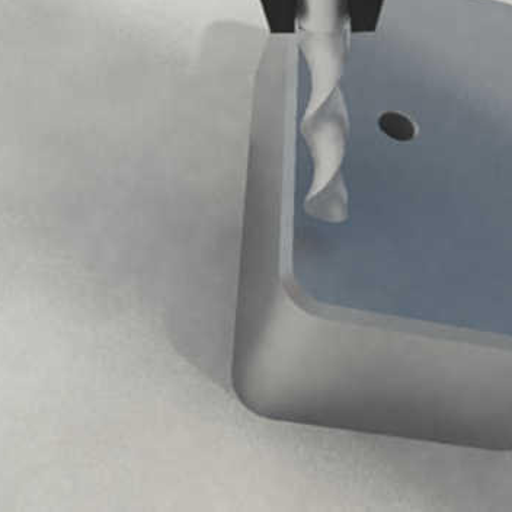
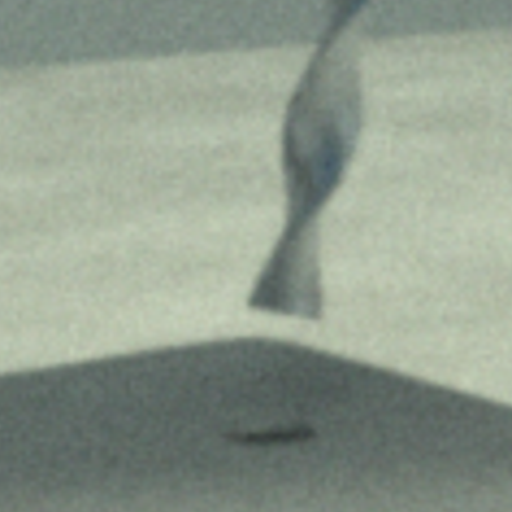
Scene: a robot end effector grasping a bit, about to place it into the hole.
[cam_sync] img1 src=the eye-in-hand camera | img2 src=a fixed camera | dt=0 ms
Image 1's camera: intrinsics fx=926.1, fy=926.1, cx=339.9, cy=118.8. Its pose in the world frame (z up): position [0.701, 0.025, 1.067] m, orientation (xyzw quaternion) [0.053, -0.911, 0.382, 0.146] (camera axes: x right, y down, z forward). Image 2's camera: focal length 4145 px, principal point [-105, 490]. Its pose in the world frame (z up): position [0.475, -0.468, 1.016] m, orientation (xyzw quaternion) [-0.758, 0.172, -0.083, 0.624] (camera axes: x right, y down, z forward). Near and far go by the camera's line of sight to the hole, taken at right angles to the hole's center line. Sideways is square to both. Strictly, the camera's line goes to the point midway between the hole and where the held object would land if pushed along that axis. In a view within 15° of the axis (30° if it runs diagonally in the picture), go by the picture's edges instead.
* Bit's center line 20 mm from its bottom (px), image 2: [323, 123]
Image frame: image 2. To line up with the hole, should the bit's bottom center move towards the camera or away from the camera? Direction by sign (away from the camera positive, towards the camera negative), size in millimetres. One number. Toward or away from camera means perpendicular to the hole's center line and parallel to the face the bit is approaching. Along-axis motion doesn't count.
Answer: -37
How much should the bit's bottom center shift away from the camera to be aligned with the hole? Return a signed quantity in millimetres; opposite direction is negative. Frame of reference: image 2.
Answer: -37
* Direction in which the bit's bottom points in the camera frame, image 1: [0.00, 0.70, 0.71]
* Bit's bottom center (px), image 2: [284, 314]
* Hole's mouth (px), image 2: [273, 433]
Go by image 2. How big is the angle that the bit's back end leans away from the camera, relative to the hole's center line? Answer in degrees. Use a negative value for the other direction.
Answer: 9
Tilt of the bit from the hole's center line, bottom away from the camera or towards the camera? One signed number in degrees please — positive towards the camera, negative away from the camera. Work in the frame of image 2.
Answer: 9
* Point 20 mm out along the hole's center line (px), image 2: [259, 224]
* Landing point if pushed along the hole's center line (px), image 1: [318, 228]
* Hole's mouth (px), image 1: [397, 124]
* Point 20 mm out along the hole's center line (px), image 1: [432, 57]
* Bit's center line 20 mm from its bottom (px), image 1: [324, 138]
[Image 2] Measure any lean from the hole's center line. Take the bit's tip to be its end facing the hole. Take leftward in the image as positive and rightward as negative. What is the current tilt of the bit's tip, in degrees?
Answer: 16°
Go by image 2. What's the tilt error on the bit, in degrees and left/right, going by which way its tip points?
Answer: 16° left
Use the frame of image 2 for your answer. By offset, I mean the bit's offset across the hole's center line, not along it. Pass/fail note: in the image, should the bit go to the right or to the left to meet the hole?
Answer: To the left
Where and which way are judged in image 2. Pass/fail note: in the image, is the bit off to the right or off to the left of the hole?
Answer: Off to the right
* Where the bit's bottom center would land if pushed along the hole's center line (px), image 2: [287, 359]
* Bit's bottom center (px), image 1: [325, 212]
